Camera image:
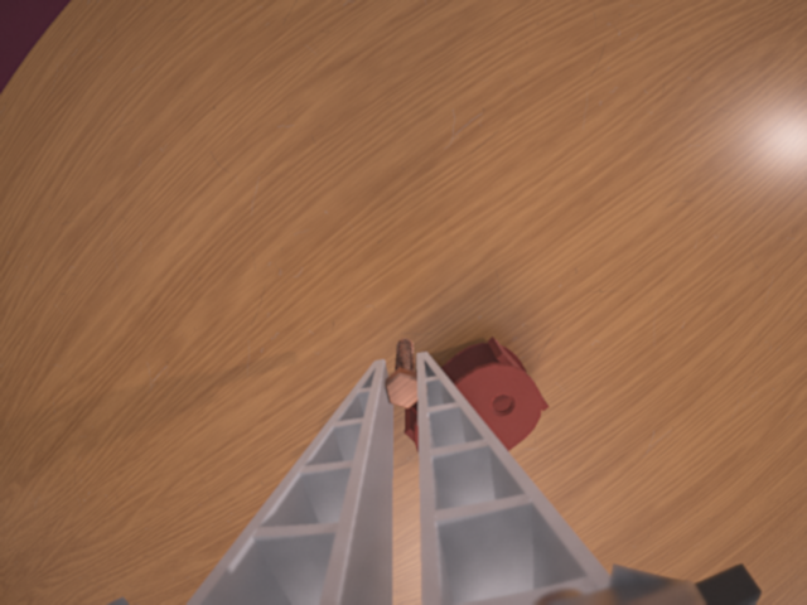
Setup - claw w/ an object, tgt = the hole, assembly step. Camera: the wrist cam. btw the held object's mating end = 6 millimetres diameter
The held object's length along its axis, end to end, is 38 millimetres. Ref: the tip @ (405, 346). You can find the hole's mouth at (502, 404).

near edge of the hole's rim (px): (500, 396)
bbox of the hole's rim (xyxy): [492, 396, 512, 413]
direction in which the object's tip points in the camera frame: [0.01, -0.25, 0.97]
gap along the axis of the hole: 2.8 mm
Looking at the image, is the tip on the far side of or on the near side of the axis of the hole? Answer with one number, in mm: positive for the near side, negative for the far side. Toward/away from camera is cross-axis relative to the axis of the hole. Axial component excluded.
33.3
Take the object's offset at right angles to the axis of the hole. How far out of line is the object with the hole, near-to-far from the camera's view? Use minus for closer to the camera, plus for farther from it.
-33.3 mm
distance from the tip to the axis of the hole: 44.0 mm
